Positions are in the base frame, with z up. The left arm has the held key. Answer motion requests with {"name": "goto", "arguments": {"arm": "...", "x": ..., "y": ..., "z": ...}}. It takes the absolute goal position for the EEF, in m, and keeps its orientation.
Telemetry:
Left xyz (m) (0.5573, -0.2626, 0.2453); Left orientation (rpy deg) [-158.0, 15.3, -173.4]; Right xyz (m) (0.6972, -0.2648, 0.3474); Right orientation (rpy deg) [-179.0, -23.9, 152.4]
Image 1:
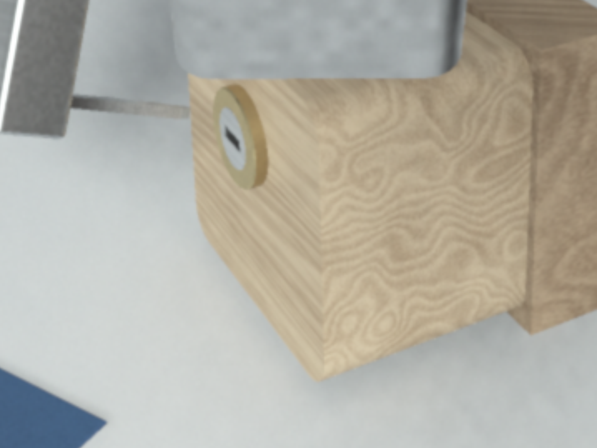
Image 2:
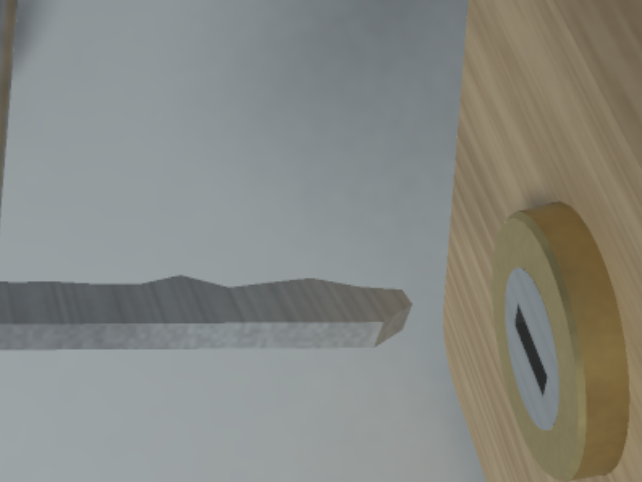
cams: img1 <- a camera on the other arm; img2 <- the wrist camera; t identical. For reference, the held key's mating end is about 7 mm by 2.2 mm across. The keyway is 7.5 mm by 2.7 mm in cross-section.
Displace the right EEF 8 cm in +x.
{"name": "goto", "arguments": {"arm": "right", "x": 0.7772, "y": -0.2648, "z": 0.3474}}
